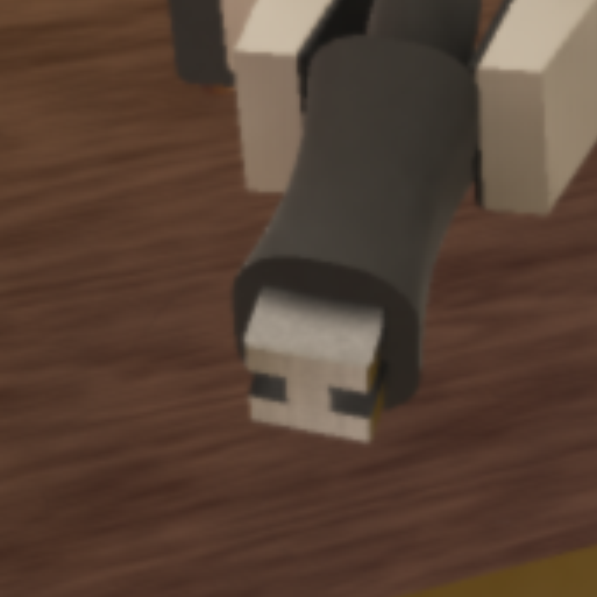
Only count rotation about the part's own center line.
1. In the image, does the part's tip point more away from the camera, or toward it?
Toward
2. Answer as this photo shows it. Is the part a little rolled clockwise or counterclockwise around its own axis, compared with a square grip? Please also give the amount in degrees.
8° clockwise
